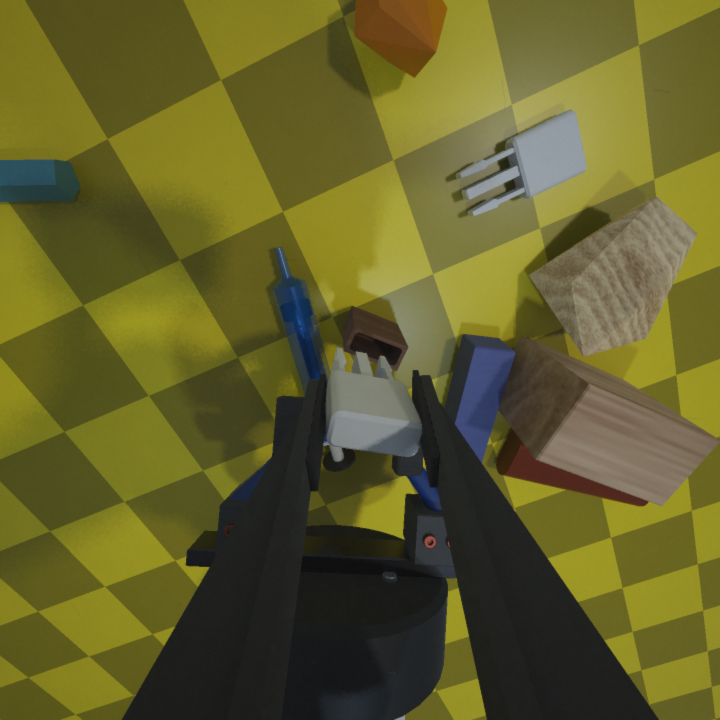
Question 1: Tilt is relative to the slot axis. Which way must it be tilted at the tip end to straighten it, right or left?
right
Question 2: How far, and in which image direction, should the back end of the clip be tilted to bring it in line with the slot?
2.7° to the left
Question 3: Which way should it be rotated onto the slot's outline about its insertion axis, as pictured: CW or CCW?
CW
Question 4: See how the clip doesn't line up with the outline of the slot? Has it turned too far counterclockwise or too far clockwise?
counterclockwise
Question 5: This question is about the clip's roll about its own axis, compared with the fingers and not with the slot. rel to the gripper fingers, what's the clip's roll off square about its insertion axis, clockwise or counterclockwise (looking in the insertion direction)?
clockwise
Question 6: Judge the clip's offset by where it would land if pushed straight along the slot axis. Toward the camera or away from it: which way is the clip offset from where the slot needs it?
Toward
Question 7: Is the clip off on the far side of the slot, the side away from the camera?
No
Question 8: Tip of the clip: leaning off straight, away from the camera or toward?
Toward
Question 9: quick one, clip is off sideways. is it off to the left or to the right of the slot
to the left
